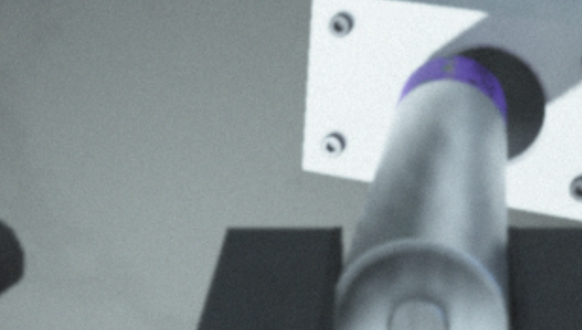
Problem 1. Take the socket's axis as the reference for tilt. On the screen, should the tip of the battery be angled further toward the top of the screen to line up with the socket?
No

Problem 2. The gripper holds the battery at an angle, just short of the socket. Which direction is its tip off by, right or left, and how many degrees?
Left, 10.3 degrees

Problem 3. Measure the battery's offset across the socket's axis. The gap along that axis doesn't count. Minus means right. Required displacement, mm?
-5.6 mm
